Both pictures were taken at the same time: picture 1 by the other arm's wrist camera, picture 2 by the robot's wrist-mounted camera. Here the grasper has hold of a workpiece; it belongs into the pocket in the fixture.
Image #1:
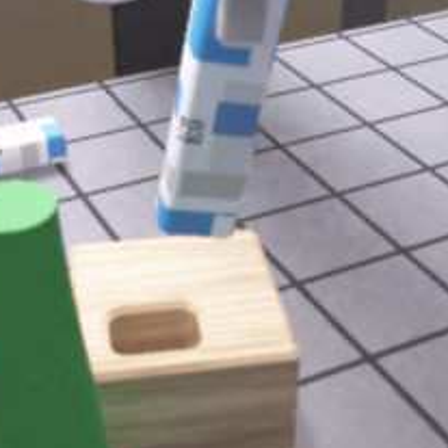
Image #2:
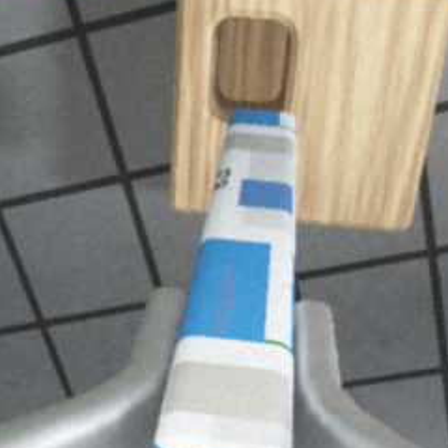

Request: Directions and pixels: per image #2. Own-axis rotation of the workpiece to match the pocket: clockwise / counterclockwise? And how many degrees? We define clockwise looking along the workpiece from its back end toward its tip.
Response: 0°
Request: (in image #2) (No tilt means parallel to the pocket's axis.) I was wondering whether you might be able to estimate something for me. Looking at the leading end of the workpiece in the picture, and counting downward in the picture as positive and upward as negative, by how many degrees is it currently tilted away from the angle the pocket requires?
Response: -11°
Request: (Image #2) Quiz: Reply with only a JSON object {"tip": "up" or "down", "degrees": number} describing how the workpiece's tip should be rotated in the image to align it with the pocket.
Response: {"tip": "down", "degrees": 11}
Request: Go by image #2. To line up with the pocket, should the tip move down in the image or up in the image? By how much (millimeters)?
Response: 12 mm up
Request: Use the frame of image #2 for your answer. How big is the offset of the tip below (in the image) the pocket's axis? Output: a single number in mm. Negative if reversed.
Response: 12
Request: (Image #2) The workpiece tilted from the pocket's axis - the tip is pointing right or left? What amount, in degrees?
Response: 2° right
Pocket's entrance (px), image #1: (154, 326)
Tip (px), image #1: (193, 224)
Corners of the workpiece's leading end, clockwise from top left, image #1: (157, 210), (222, 215), (230, 239), (162, 235)
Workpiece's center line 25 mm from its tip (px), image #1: (210, 143)
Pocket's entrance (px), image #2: (248, 73)
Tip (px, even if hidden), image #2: (259, 154)
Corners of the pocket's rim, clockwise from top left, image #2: (212, 15), (294, 20), (282, 129), (206, 122)
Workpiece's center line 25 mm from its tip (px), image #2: (252, 213)
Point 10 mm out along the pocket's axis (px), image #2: (247, 79)
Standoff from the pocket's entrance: 30 mm
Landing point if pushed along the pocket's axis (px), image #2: (261, 124)
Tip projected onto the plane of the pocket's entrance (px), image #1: (195, 313)
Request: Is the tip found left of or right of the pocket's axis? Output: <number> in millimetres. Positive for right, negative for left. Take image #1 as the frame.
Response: 12
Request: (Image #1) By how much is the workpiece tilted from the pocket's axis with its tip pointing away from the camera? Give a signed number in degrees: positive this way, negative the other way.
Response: 0
